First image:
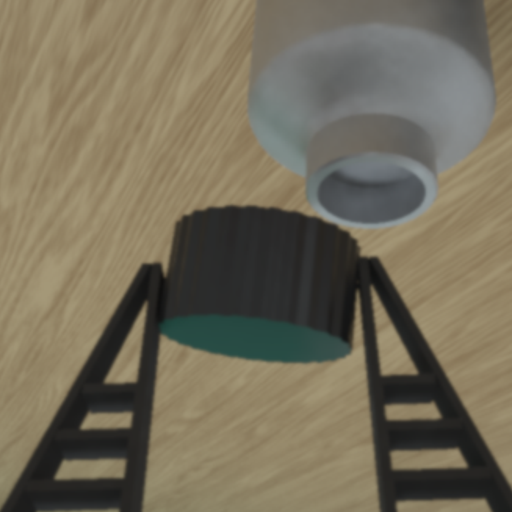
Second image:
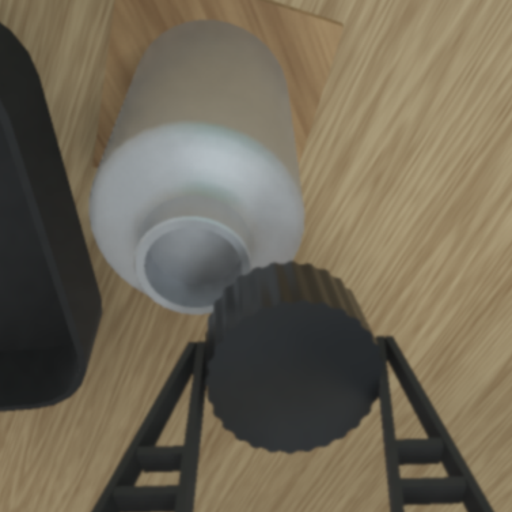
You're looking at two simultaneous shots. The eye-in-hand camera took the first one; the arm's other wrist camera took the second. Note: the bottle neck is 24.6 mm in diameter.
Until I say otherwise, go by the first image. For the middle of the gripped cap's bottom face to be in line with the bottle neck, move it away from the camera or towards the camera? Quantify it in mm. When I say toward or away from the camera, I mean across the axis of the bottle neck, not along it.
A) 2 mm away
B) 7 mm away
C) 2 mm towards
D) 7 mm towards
B
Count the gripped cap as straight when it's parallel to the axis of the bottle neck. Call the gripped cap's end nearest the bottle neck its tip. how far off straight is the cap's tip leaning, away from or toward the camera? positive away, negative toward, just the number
-11°
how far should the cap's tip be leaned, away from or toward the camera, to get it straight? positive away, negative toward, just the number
+11°
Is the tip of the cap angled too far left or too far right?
Too far right
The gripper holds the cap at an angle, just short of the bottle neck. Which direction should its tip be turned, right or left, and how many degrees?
Left, 4 degrees
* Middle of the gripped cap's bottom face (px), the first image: (267, 241)
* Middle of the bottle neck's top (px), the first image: (371, 194)
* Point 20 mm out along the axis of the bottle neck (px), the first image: (372, 290)
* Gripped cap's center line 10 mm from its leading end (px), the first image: (260, 298)
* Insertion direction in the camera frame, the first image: [0.04, -0.84, 0.54]
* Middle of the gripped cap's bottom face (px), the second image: (285, 335)
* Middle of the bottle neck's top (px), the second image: (193, 269)
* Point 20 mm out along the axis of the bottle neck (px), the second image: (187, 329)
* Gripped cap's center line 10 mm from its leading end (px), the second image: (291, 360)
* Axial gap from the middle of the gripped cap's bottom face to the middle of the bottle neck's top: 15 mm
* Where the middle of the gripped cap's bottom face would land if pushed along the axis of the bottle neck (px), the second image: (282, 290)
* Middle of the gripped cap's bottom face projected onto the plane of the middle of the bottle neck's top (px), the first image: (272, 170)
